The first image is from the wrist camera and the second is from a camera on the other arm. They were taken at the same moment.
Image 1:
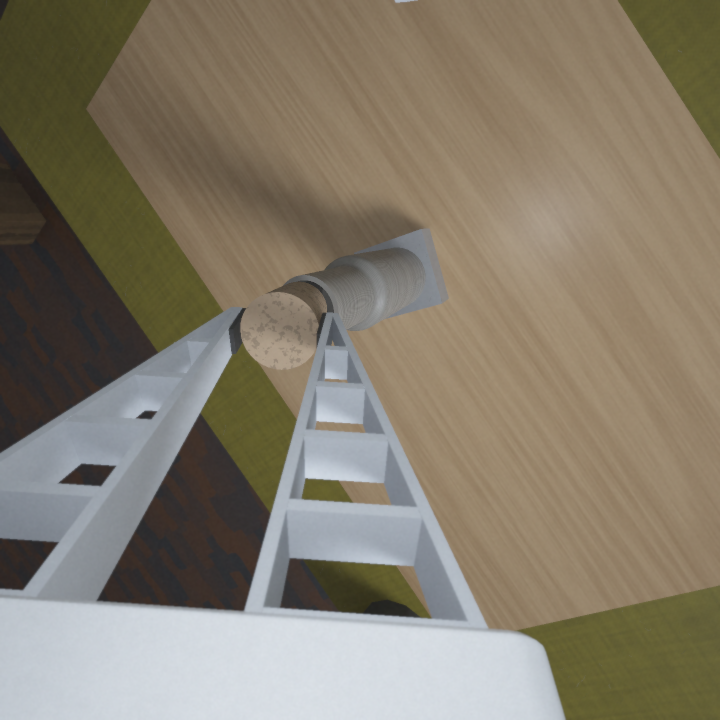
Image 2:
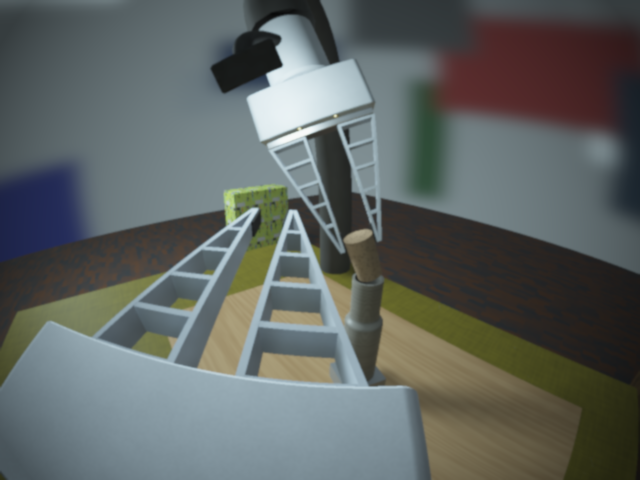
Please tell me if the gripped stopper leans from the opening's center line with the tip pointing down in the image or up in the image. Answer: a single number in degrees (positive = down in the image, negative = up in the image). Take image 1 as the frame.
-7
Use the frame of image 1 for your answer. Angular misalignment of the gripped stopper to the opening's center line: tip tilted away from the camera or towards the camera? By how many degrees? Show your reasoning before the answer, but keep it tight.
Tip at (299, 309)
30 mm back along its center line: (286, 324)
If it were straight, that would be at (260, 323)
The difference has a component of 21.0 px towards the camera
At about 2.16 px/mm, that's 21.0 / 2.16 = 9.7 mm
Its back end leans asin(9.7 / 30) = 19° that way, so its tip points away from the camera
Answer: 19° away
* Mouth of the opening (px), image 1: (306, 310)
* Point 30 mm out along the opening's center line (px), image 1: (269, 324)
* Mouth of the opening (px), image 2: (368, 278)
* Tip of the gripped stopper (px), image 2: (370, 274)
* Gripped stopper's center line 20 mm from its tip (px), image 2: (364, 257)
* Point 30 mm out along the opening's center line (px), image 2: (370, 250)
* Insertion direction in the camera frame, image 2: [-0.01, 0.94, 0.34]
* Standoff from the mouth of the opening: 4.4 mm
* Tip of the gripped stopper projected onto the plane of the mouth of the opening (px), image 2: (369, 278)
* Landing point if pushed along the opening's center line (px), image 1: (304, 307)
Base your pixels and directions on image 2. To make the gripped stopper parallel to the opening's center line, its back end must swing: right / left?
Right
